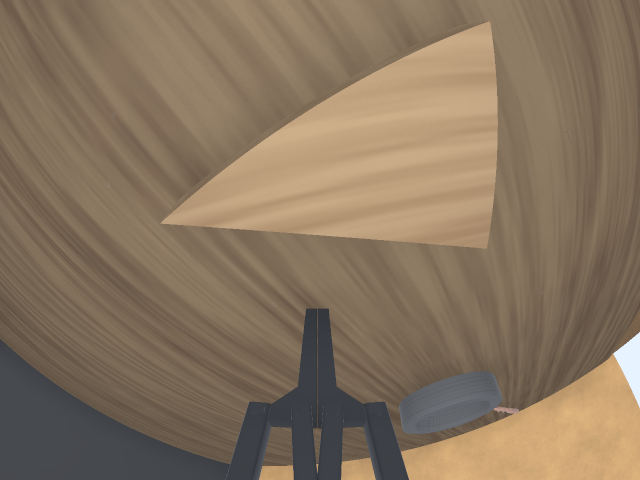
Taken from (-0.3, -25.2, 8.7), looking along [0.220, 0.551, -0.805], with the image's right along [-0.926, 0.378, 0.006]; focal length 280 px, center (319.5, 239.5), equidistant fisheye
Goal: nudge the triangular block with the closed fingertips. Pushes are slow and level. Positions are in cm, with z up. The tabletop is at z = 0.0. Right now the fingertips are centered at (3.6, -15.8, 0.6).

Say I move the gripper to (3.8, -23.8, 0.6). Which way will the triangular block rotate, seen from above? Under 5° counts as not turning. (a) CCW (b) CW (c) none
b

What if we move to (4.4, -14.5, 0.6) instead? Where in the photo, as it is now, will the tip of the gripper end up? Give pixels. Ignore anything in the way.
(312, 333)

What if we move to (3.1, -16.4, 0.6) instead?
(322, 305)

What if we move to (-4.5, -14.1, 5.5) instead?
(528, 372)
